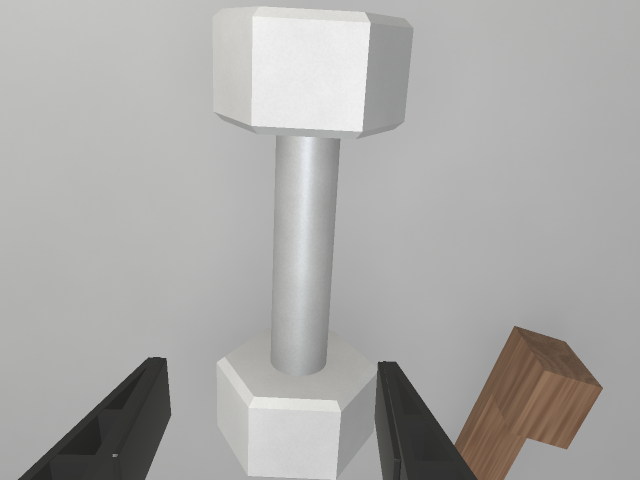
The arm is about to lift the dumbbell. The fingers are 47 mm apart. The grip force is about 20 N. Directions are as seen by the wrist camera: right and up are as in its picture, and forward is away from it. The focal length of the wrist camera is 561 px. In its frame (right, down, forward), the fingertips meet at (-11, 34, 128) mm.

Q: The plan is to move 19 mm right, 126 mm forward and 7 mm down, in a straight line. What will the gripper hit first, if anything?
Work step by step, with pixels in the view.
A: Path of the gripper's tip: (272, 388) to (337, 329)
Height above the table: 131 mm to 15 mm
After 105 mm, a finger hits the dumbbell at (273, 350).
Answer: The dumbbell

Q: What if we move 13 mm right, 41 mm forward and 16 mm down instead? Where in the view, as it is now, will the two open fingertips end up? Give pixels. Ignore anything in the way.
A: (249, 404) and (405, 407)

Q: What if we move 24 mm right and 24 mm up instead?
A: (272, 279) and (479, 283)

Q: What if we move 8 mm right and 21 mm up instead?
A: (202, 292) and (409, 296)
